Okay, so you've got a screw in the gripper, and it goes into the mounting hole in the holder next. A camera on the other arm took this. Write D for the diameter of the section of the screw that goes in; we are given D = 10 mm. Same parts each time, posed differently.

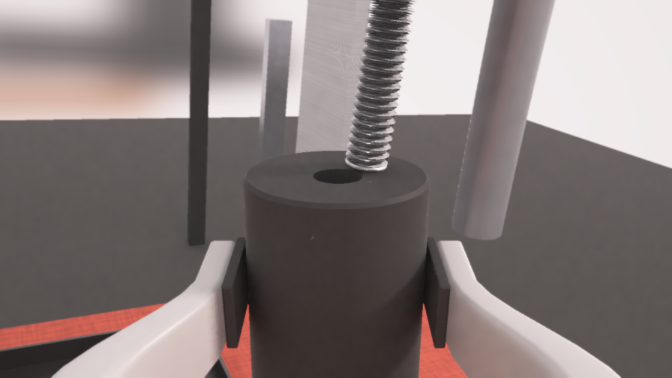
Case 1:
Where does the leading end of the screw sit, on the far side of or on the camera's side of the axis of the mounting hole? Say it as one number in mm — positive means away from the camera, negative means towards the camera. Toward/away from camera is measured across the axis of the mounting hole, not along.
6.2

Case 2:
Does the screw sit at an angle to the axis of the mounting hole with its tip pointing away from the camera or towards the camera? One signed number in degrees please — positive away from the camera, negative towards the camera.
3

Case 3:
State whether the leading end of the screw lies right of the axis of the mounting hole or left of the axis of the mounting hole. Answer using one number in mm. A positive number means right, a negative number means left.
6.1

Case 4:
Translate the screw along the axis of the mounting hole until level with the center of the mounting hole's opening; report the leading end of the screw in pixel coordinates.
(365, 168)

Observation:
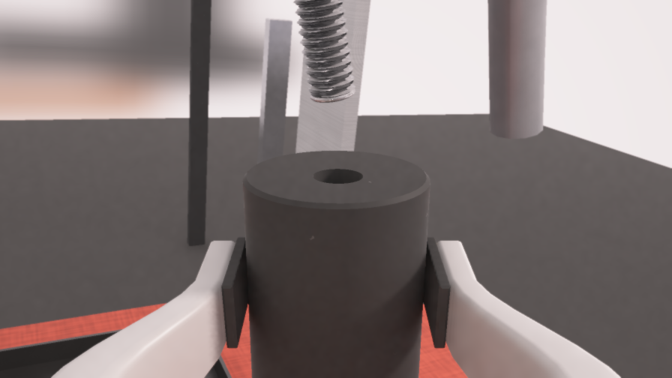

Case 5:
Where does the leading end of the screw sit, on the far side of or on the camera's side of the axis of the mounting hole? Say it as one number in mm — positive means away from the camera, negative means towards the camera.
0.7

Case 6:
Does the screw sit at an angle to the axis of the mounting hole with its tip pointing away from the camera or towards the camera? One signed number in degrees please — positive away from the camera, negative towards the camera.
8

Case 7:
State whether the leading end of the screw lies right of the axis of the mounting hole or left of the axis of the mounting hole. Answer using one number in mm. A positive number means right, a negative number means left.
-1.2

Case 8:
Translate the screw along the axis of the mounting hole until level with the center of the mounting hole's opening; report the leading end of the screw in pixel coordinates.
(332, 175)

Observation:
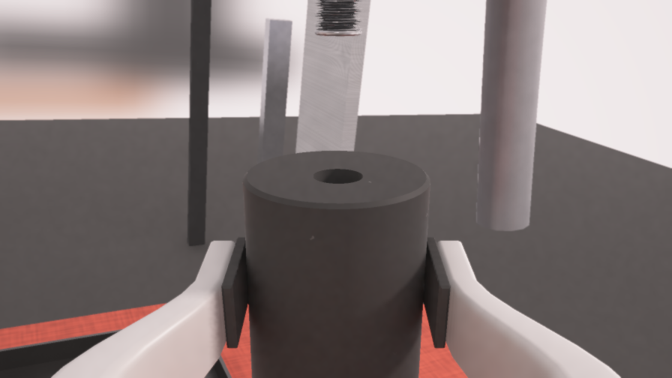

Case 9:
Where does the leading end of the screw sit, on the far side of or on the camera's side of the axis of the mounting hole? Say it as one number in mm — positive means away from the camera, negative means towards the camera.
0.4

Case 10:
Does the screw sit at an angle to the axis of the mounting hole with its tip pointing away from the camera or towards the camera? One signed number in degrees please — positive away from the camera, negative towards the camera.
0

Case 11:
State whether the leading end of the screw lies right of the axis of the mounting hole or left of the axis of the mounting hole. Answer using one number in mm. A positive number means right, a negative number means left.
-0.2

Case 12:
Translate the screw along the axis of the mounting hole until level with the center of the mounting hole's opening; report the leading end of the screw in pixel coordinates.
(337, 175)

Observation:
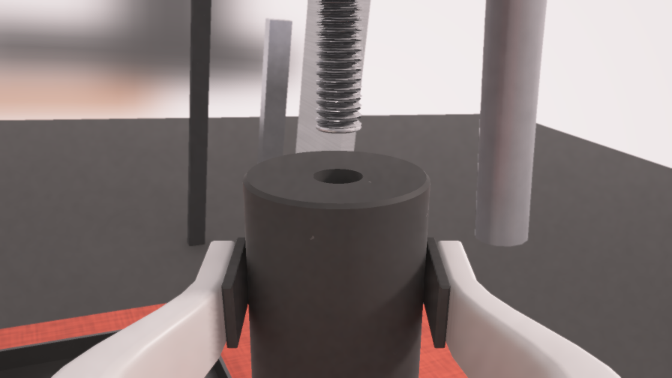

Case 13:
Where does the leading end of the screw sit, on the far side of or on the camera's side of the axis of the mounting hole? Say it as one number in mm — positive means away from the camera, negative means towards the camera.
0.0

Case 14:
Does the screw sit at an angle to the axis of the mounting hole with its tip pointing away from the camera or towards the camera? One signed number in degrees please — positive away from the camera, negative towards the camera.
0

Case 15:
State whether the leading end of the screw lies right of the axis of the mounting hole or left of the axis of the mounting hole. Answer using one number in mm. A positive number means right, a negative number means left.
0.0

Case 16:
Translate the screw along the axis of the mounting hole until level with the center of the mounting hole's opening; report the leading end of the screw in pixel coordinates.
(337, 176)

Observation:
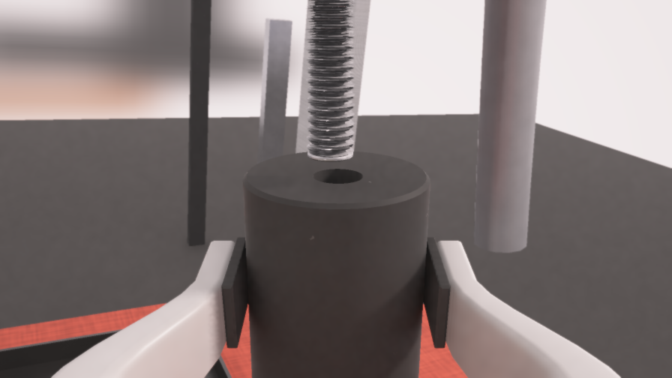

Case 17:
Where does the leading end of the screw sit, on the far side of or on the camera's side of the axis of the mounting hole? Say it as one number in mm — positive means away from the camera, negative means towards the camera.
-3.4

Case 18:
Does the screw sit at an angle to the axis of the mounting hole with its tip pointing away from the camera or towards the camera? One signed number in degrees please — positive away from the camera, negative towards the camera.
0

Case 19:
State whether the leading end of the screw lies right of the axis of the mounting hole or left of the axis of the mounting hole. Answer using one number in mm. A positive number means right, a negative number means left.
-1.6

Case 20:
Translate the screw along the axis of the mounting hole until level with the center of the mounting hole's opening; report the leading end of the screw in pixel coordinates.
(330, 180)

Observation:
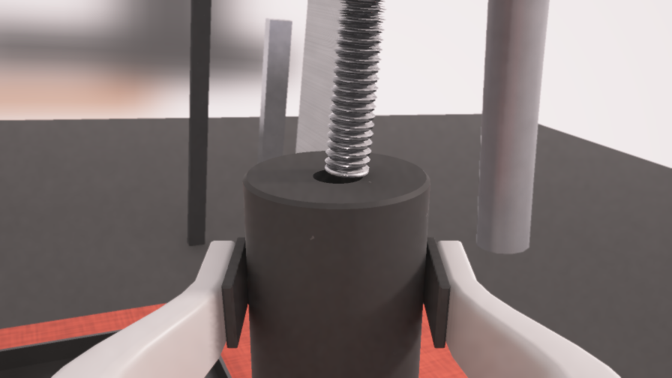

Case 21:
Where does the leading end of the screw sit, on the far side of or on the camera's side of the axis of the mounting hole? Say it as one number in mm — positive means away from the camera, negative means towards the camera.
1.0

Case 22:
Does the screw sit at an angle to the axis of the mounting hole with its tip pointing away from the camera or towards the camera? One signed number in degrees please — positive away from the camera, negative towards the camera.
2

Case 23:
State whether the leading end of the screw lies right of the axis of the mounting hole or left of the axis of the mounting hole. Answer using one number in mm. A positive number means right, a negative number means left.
1.8

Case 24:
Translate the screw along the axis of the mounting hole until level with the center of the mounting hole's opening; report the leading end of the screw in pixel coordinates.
(346, 174)

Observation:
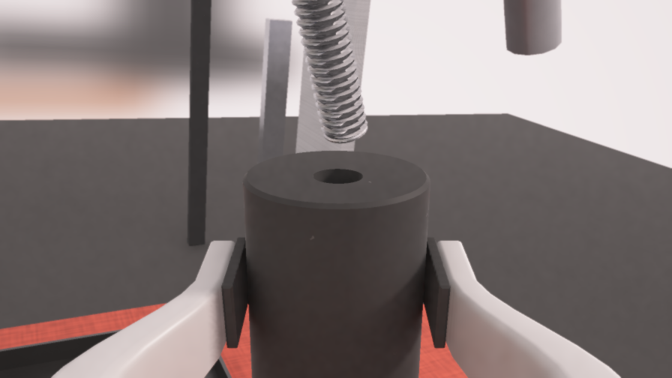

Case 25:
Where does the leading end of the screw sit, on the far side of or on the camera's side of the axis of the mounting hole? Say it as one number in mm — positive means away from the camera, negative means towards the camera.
1.1

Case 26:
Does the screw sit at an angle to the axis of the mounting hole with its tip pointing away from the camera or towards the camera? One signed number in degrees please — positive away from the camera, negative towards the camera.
19

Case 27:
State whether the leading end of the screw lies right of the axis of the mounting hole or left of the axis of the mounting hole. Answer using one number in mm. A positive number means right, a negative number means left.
1.6

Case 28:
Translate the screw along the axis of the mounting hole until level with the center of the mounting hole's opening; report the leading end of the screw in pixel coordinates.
(345, 174)

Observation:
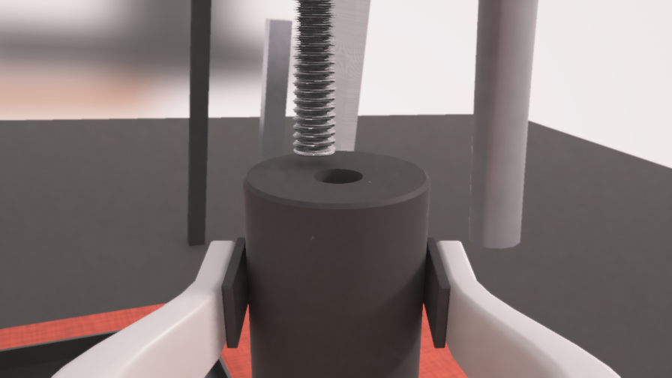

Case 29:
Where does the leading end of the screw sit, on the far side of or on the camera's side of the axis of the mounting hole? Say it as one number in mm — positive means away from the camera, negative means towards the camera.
9.3

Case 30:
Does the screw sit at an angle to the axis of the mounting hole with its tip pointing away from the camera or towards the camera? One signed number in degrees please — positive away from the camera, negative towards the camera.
-2

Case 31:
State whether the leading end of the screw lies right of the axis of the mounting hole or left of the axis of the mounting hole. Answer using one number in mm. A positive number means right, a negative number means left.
-5.3

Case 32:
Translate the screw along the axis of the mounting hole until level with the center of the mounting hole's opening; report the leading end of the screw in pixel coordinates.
(314, 164)
